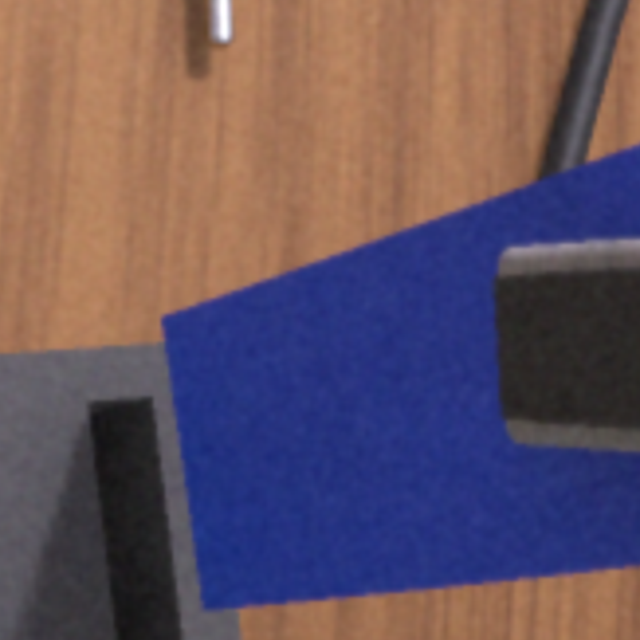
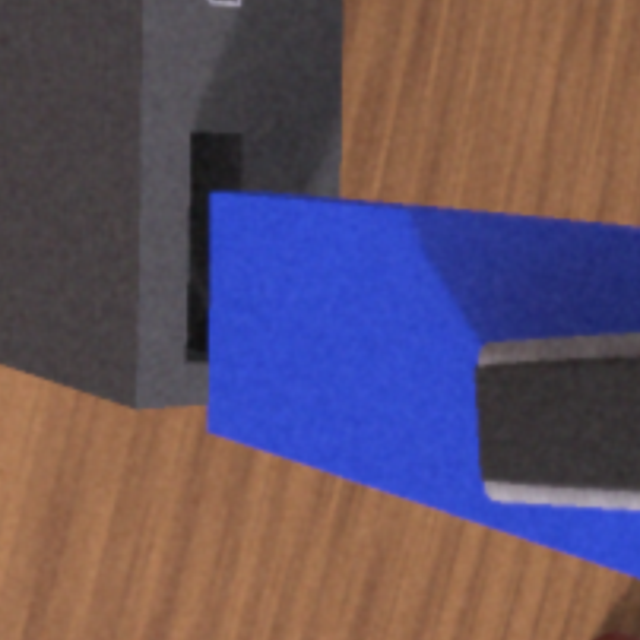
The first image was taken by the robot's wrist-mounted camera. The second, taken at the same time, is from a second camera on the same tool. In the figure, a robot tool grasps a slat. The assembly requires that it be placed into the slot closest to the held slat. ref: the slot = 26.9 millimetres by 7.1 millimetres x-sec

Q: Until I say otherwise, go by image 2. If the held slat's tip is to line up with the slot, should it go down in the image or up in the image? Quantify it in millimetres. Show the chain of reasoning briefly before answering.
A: Leading end at (234, 311), slot at (214, 247)
Gap along the axis ≈ 9.7 mm
Pushed straight in, it lands at (189, 302)
Its miss has a component of 58.2 px down in the image
Scale that way ≈ 8.59 px/mm
Offset = 58.2 / 8.59 = 6.8 mm
Answer: 6.8 mm up
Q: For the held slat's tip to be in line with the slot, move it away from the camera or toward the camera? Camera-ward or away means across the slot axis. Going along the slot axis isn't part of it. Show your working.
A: Image 2: leading end at (234, 311), slot at (214, 247)
Image 1: leading end at (212, 459), slot at (138, 541)
Let g be the gap along the axis, d the offset away from image 2's camera, and s the offset downward in image 2
s ≈ 6.8 mm
In image 2 it looks 3.2 mm out along the axis: 0.53 g + 0.85 d - 0.03 s = 3.2
In image 1 it looks 7.8 mm out along the axis: 0.5 g - 0.85 d + 0.17 s = 7.8
Solving: g = 9.8 mm, d = -2.1 mm
Answer: away
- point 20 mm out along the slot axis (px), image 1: (253, 523)
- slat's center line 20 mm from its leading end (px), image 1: (339, 431)
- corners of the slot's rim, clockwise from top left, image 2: (190, 131), (242, 132), (236, 360), (185, 363)
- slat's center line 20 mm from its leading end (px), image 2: (340, 333)
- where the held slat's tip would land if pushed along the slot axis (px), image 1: (159, 471)
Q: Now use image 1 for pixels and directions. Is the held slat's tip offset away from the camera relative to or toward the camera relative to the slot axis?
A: away
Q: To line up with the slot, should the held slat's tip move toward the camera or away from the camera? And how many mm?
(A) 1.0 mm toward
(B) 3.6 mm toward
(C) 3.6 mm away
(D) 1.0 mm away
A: B
